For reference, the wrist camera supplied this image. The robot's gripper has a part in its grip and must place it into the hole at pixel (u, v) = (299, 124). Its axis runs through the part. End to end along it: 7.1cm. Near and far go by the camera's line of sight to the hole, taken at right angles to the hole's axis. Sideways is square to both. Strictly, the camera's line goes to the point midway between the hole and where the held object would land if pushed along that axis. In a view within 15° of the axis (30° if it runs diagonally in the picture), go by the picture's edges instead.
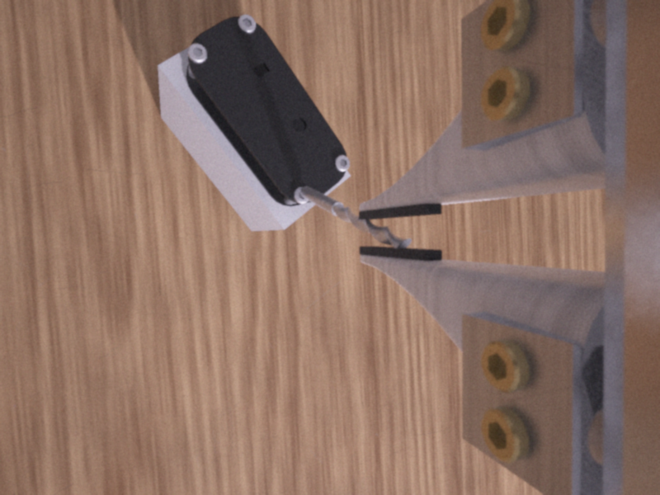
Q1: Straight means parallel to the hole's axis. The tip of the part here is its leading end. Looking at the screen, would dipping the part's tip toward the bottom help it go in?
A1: Yes
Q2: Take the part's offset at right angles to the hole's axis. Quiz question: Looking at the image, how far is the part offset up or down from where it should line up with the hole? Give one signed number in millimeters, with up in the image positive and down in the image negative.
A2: -23.9 mm
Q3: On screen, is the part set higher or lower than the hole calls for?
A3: lower
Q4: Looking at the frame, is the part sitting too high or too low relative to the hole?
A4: Too low
